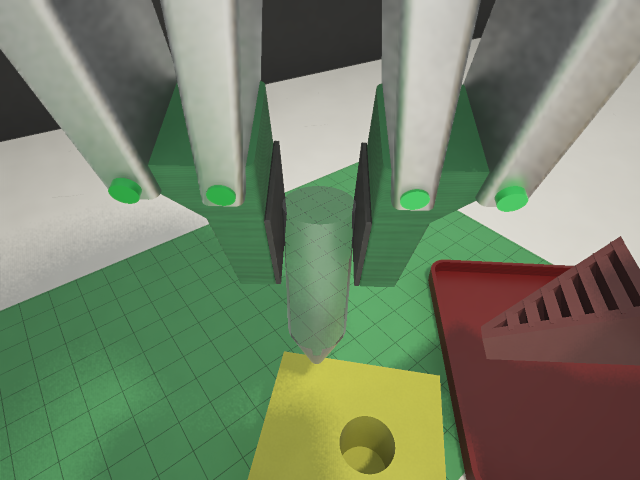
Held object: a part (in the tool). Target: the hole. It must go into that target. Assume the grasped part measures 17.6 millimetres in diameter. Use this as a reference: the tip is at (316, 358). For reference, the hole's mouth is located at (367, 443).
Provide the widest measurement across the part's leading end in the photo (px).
13 px
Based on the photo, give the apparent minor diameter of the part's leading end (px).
11 px
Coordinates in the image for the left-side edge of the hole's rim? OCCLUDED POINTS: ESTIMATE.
(339, 440)
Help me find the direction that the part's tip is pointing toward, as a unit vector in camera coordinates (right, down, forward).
[-0.02, 0.81, 0.59]
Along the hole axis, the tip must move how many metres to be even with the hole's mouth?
0.0258 m
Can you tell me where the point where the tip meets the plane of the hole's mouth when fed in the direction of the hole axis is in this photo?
(316, 397)
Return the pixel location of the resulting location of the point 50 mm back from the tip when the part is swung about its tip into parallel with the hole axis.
(315, 243)
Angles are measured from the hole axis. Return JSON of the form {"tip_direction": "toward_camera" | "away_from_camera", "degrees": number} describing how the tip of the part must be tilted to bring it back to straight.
{"tip_direction": "away_from_camera", "degrees": 5}
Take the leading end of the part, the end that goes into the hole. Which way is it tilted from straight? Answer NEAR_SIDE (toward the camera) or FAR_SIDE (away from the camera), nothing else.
NEAR_SIDE
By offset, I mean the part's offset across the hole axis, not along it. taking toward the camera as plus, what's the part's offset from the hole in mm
-14.2 mm
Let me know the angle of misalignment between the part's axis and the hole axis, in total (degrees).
5 degrees
